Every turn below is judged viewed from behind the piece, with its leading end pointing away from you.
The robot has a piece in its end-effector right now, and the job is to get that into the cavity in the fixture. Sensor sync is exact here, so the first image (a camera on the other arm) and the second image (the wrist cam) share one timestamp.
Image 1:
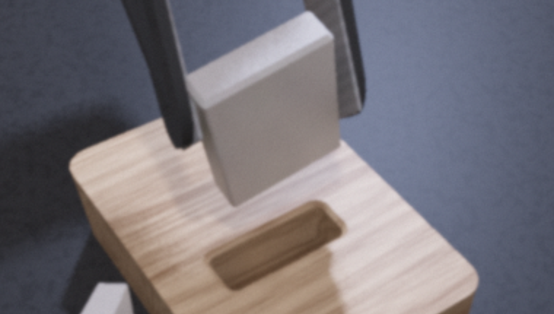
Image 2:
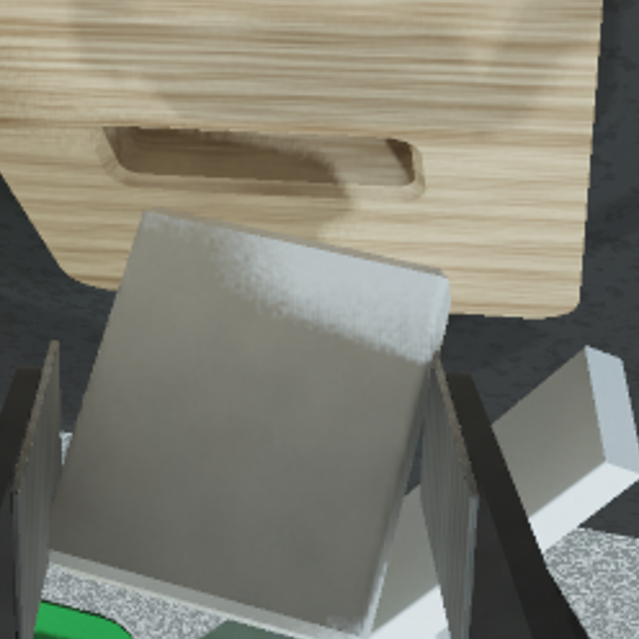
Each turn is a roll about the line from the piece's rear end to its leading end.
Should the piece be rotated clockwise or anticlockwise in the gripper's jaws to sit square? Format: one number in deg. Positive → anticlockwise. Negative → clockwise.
-10
